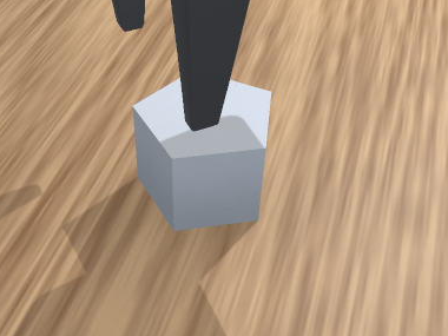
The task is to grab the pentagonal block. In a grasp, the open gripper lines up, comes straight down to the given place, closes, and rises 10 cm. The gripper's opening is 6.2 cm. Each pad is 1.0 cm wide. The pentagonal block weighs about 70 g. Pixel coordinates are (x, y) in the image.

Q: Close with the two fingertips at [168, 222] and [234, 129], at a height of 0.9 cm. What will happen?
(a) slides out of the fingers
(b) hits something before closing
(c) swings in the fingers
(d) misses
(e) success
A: e
